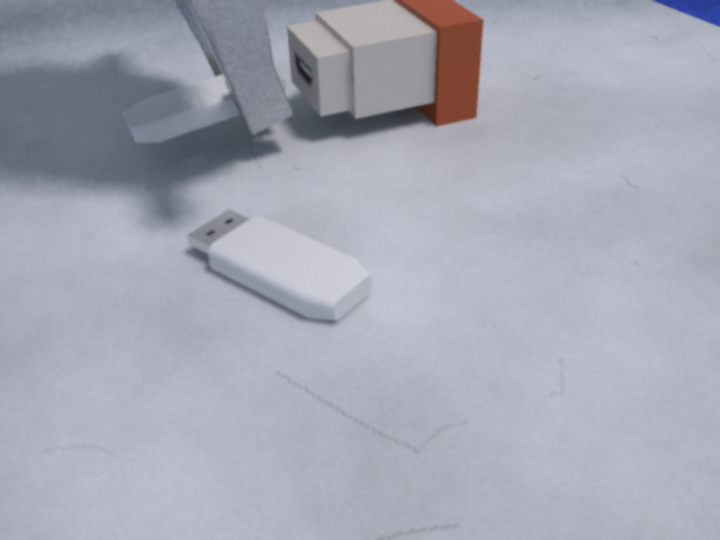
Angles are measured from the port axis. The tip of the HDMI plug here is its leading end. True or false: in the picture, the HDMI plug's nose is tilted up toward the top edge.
True
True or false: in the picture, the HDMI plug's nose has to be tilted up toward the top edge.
False
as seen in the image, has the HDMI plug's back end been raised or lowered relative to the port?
it's been lowered.
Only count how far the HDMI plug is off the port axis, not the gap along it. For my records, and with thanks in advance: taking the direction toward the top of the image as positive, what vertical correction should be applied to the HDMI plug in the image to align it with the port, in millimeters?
+1.0 mm
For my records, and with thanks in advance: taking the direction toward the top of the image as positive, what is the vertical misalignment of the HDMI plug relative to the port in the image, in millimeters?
-1.0 mm
